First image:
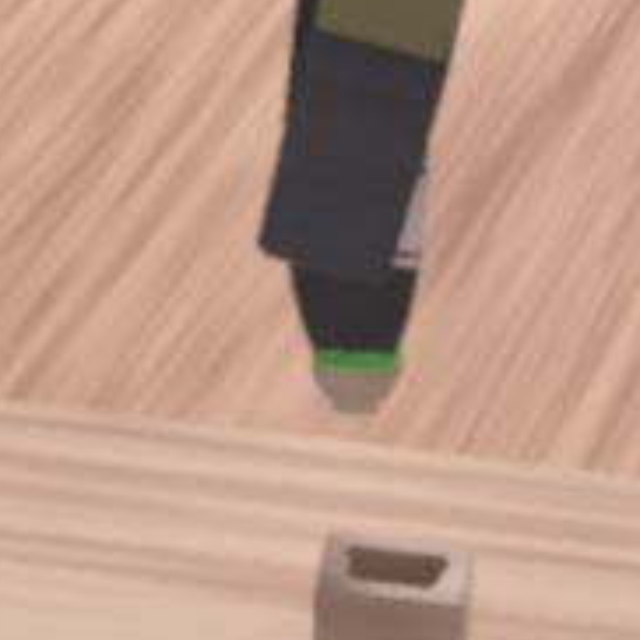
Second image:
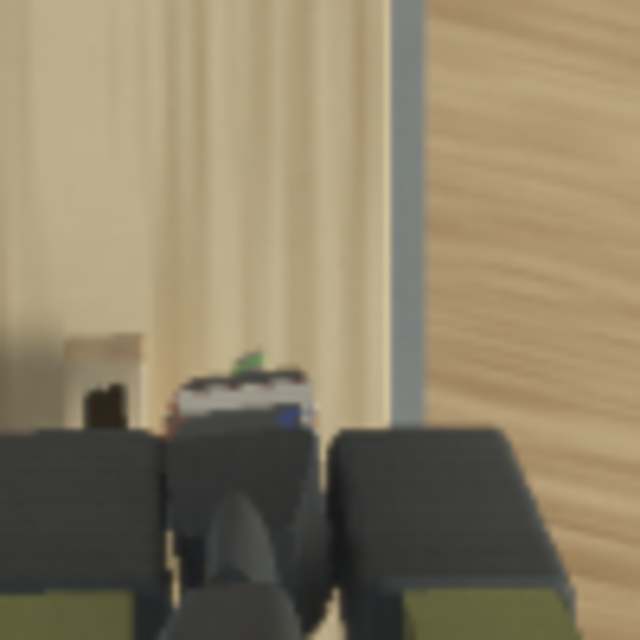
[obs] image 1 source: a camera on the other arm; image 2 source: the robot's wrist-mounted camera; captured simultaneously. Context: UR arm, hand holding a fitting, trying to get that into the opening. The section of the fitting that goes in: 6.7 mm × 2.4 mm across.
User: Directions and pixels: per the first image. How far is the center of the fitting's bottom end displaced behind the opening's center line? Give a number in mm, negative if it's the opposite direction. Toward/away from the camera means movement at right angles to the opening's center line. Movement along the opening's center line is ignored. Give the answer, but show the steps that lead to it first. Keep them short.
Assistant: The first image: tip at (355, 409), opening at (394, 567)
The second image: tip at (253, 384), opening at (105, 432)
Let g be the gap along the axis, d the offset away from the first image's camera, and s the offset to the right in the first image
s ≈ -3.2 mm
In the first image it looks 11.6 mm out along the axis: 0.7 g + 0.71 d + 0.01 s = 11.6
In the second image it looks 10.6 mm across the axis (right is positive): 0.98 d + 0.22 s = 10.6
Solving: g = 4.9 mm, d = 11.5 mm
So: +11.5

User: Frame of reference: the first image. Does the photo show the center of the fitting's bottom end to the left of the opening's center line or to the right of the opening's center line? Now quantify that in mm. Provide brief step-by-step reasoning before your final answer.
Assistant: Tip at (355, 409), opening at (394, 567)
Gap along the axis ≈ 4.7 mm
Pushed straight in, it lands at (354, 455)
Its miss has a component of 43.8 px to the left
Scale that way ≈ 13.48 px/mm
Offset = 43.8 / 13.48 = 3.2 mm
So: left, 3.2 mm

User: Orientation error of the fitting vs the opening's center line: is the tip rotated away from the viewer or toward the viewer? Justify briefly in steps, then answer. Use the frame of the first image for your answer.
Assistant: Tip at (355, 409)
10 mm back along its center line: (356, 312)
If it were straight, that would be at (357, 306)
The difference has a component of 6.4 px toward the viewer
At about 9.0 px/mm, that's 6.4 / 9.0 = 0.7 mm
Its tail end leans asin(0.7 / 10) = 4° that way, so its tip points away from the viewer
So: away
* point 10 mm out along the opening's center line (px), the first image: (398, 466)
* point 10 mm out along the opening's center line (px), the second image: (102, 469)
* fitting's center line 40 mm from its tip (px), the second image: (245, 570)
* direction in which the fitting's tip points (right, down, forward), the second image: [0.08, -0.06, 0.99]
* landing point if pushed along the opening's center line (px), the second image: (249, 369)

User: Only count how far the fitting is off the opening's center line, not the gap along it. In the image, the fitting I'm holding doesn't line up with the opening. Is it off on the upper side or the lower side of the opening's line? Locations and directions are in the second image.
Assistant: upper
